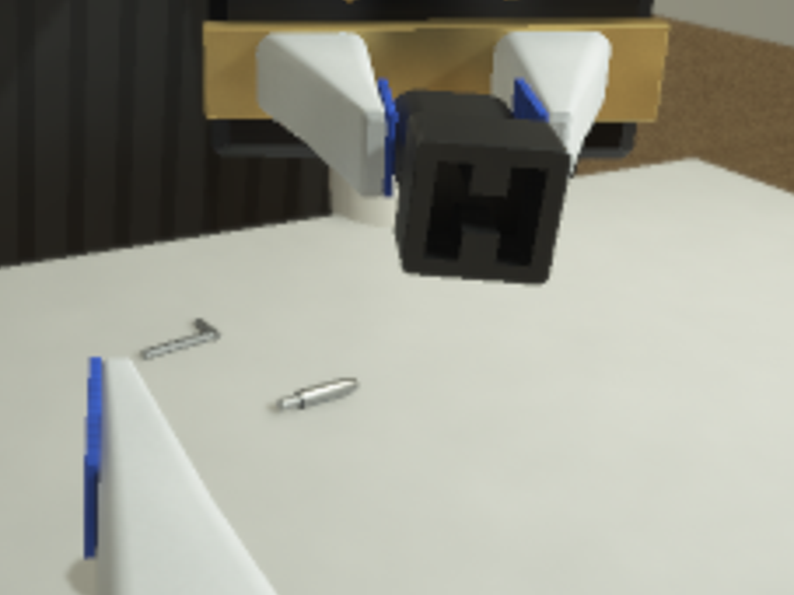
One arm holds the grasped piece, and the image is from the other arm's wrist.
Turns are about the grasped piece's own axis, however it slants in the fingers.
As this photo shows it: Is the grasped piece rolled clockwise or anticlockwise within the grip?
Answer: clockwise
